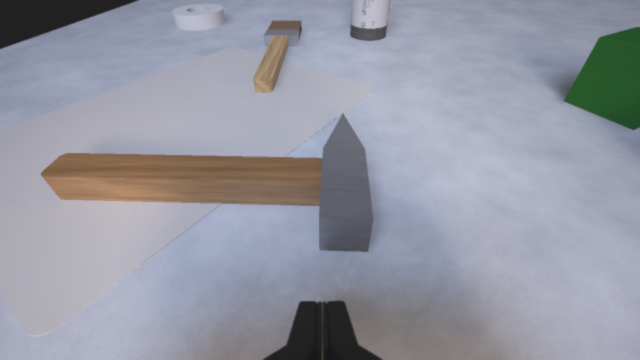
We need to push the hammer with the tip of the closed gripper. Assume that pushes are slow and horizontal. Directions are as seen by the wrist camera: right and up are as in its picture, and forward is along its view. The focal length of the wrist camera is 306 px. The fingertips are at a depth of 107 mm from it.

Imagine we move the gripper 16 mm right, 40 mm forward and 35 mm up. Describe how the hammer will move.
It slides, and turns counterclockwise by about 5° (seen from above).

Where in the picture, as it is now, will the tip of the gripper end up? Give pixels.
[354, 211]

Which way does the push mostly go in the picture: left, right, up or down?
up

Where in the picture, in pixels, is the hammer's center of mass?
[327, 181]
